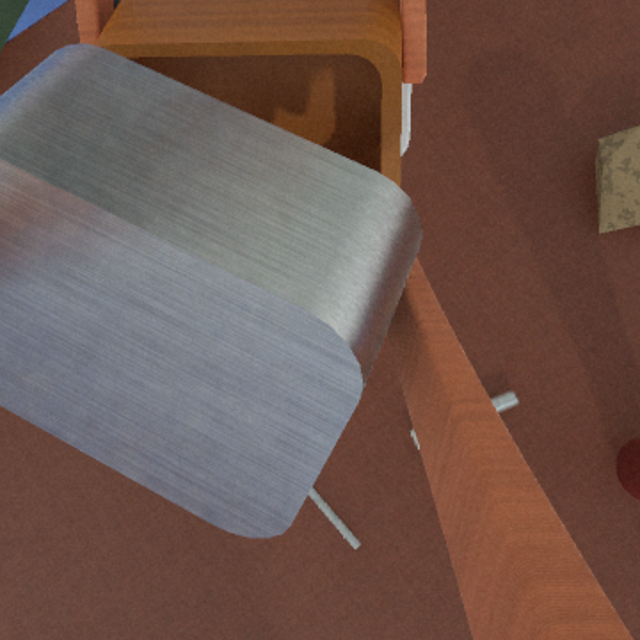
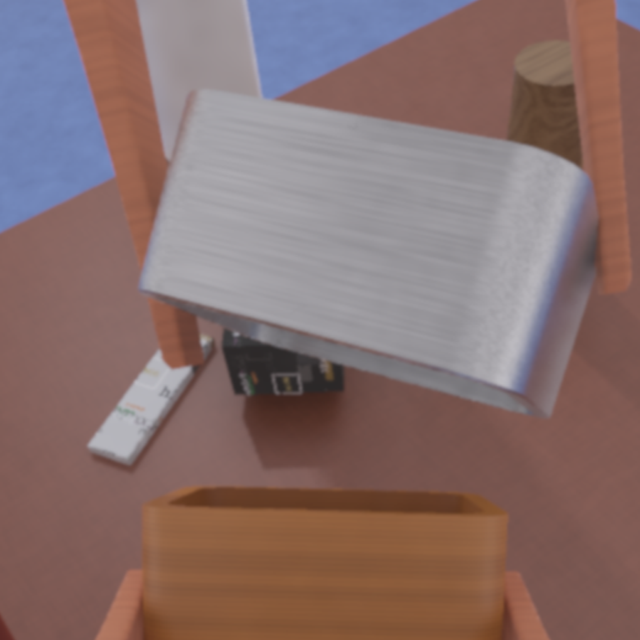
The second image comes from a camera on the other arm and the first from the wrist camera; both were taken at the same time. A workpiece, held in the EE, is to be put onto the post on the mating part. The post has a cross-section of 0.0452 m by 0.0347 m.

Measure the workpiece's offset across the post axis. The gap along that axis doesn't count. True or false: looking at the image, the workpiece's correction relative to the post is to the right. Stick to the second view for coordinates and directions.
False
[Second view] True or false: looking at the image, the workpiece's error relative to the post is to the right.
True
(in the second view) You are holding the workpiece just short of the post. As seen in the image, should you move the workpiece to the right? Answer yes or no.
No
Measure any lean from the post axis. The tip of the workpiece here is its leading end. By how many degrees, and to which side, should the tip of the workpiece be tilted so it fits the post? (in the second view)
15° to the right
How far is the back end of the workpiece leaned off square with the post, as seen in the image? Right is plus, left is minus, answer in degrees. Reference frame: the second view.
15°
